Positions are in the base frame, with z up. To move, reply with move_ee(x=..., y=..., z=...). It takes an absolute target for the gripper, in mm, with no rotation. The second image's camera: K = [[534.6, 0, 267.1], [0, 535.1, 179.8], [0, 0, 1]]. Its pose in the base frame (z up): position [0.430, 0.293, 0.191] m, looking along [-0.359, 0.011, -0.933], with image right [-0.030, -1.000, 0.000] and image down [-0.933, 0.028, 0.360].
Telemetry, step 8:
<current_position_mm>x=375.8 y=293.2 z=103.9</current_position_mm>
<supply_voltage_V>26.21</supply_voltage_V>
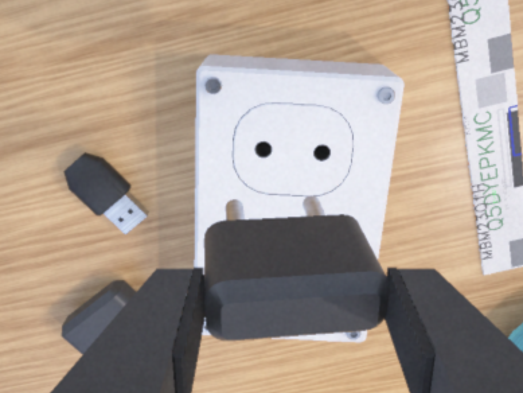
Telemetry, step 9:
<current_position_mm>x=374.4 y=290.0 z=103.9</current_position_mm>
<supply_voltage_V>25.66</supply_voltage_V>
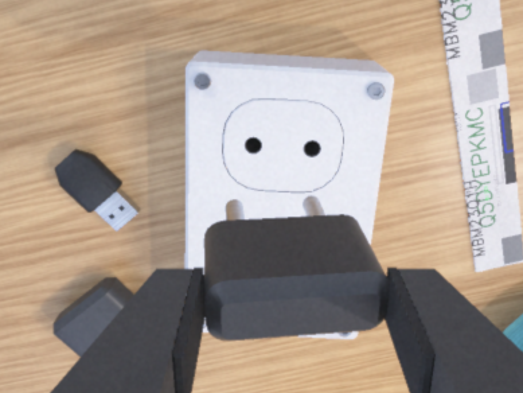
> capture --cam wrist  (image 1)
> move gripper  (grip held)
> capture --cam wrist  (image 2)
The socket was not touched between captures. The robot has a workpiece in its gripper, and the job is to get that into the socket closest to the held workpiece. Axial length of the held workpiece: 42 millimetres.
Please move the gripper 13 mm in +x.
move_ee(x=387.4, y=290.0, z=103.9)
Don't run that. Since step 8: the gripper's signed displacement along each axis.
x=-1.4 y=-3.2 z=0.0
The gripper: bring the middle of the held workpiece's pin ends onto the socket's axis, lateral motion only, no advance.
move_ee(x=375.1, y=286.3, z=103.9)
